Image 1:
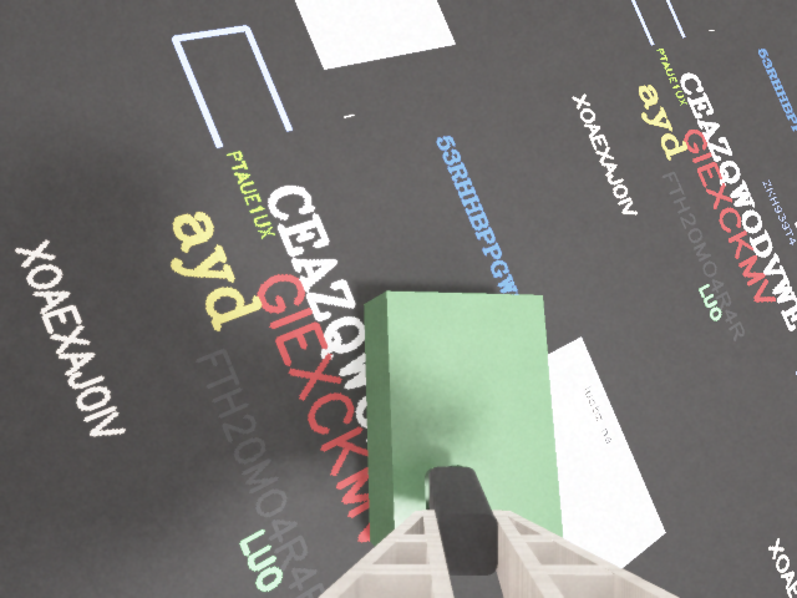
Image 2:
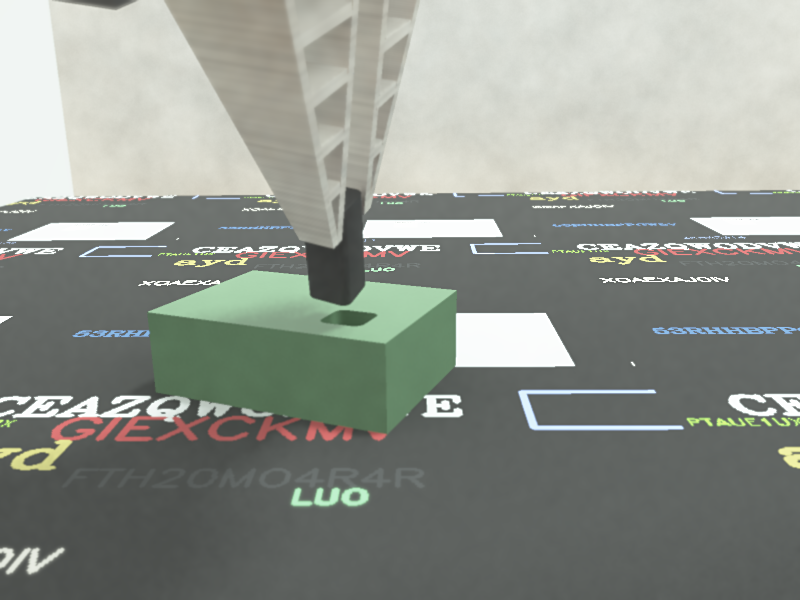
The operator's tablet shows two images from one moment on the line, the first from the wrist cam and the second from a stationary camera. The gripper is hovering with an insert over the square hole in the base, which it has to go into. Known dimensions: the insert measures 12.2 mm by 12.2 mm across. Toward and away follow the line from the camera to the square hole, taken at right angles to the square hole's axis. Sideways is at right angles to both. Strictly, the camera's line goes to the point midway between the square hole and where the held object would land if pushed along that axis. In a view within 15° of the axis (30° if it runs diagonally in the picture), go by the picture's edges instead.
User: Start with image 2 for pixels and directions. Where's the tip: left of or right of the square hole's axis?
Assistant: left

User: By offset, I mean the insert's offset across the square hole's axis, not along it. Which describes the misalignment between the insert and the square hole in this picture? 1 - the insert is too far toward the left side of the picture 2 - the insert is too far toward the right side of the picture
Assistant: 1

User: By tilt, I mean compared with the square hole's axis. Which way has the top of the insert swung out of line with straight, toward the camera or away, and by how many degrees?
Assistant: Toward the camera, 21.9°

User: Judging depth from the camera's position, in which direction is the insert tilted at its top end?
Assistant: Toward the camera's position

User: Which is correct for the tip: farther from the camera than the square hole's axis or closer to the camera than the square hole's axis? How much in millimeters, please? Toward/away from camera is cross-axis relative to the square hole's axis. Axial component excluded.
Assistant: closer, 1.1 mm

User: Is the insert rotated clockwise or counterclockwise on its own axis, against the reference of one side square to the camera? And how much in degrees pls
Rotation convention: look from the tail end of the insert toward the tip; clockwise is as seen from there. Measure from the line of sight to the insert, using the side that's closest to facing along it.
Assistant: clockwise, 29.9°
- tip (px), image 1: (452, 490)
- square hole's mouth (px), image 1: (446, 490)
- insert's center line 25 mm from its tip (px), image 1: (465, 538)
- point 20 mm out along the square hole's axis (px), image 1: (483, 508)
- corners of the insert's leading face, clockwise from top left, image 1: (428, 466), (476, 466), (476, 514), (428, 514)
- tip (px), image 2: (337, 289)
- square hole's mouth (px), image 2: (349, 317)
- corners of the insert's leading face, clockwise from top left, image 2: (328, 271), (368, 281), (347, 308), (306, 296)
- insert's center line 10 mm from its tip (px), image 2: (335, 258)
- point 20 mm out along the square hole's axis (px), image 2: (346, 244)
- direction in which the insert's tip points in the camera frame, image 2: [0.01, 0.79, 0.61]
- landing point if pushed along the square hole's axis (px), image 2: (338, 319)
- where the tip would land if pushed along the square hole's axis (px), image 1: (439, 484)

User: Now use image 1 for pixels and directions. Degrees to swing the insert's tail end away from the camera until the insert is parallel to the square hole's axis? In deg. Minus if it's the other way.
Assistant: 13.9

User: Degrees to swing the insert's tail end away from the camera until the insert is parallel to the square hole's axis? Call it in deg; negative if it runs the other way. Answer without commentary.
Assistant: 13.9
